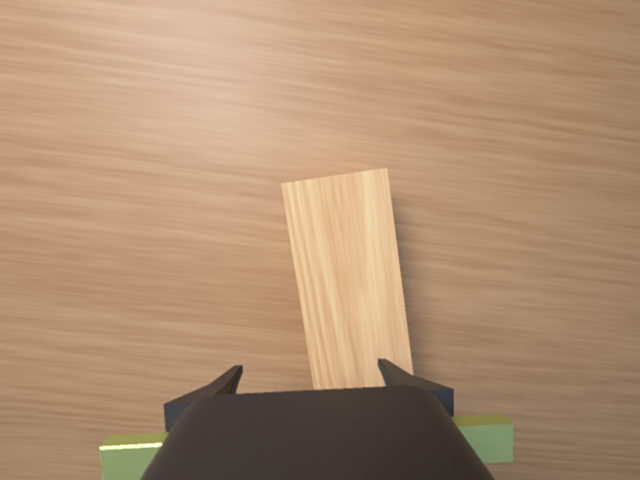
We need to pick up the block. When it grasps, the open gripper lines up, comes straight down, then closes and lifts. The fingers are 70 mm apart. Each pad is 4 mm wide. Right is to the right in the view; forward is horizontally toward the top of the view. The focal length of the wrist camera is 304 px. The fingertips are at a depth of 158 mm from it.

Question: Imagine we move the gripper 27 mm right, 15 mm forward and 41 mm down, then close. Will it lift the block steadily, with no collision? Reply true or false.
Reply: true

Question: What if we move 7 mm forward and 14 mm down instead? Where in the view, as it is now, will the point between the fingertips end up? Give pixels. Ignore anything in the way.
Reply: (310, 340)

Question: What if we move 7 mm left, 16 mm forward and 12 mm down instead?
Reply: (298, 327)
